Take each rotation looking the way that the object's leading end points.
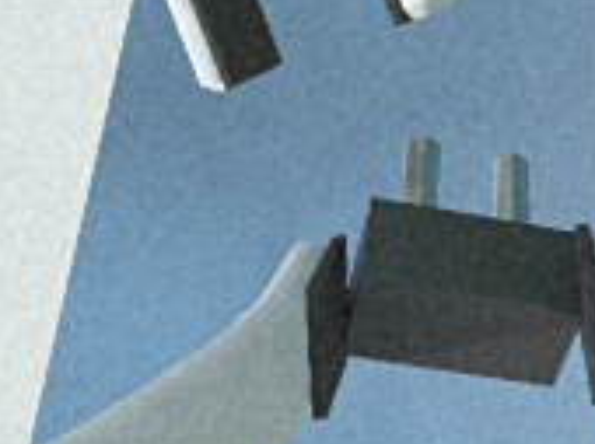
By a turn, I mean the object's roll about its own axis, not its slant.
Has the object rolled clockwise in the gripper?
yes
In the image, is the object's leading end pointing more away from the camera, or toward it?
away
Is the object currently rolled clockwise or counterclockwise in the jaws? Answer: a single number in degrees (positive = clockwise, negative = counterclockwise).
16
